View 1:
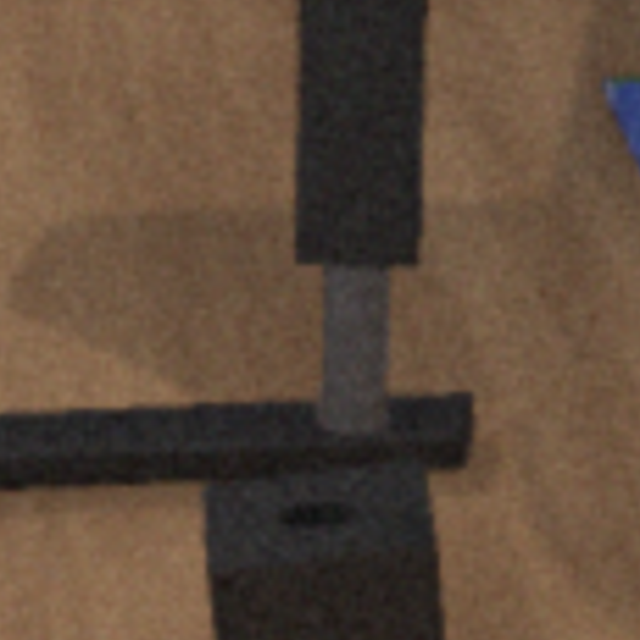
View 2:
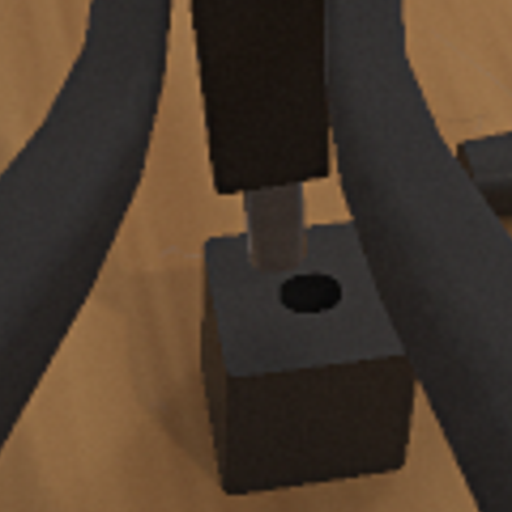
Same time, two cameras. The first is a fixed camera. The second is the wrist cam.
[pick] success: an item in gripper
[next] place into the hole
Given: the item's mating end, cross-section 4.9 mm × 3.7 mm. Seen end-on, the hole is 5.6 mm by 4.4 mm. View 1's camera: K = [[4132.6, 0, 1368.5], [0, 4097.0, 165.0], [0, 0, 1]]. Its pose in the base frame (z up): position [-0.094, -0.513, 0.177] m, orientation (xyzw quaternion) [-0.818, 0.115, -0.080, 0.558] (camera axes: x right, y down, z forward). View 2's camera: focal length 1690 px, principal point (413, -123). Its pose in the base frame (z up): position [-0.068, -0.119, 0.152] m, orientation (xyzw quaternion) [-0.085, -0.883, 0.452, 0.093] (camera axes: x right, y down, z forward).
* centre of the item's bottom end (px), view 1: (353, 426)
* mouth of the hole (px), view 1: (317, 514)
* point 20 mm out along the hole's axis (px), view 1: (293, 276)
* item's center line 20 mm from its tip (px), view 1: (359, 173)
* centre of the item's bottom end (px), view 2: (278, 254)
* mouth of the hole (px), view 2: (310, 293)
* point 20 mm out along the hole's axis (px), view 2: (323, 128)
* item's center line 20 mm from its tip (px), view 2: (266, 115)
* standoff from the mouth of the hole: 7 mm
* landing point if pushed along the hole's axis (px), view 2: (274, 306)
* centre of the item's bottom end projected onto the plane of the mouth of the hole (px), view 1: (361, 504)

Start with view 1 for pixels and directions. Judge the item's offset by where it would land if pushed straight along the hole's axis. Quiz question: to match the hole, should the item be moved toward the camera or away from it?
Toward it

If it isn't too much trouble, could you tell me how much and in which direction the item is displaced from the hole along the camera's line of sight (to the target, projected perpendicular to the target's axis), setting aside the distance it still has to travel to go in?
1 mm away from the camera

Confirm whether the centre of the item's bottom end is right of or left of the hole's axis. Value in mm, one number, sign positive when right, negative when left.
3

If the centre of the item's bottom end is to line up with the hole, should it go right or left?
left

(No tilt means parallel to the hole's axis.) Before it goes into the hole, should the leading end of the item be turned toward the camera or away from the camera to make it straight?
away

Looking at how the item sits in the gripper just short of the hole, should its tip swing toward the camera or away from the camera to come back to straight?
Its tip should swing 9.8° away from the camera.

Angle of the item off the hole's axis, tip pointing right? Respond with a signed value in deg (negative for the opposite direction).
-6.5

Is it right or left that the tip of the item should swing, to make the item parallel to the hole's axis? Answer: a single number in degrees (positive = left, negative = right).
-6.5
